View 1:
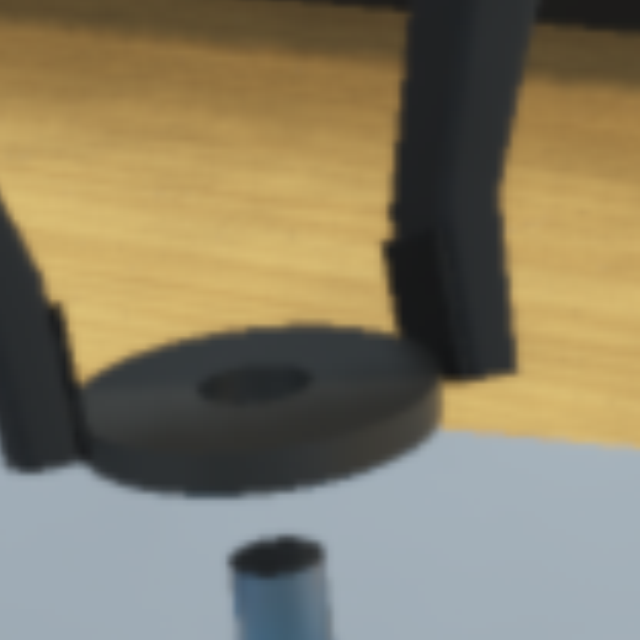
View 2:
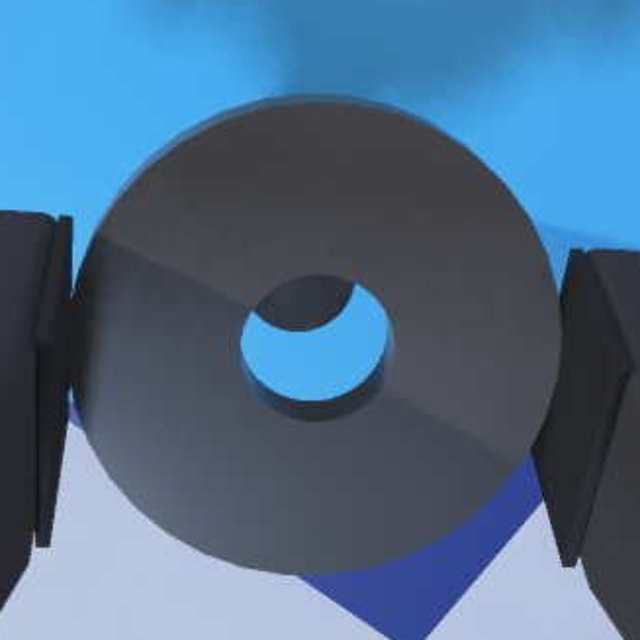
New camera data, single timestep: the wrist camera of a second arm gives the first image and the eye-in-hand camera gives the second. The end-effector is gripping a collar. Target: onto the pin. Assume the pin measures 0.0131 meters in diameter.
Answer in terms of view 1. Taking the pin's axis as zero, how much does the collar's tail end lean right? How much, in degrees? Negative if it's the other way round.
0
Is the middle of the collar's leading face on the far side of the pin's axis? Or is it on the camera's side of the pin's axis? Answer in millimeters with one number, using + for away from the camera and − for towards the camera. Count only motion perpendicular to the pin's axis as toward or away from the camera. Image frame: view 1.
0
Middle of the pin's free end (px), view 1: [276, 556]
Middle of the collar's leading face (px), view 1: [259, 426]
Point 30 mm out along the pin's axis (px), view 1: [252, 345]
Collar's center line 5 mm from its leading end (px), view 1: [255, 390]
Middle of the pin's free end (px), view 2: [298, 277]
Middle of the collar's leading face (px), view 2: [313, 330]
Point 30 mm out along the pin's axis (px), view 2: [321, 361]
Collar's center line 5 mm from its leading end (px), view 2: [317, 346]
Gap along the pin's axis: 19 mm
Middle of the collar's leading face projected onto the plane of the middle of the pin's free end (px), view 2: [300, 281]
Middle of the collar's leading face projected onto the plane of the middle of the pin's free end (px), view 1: [274, 555]
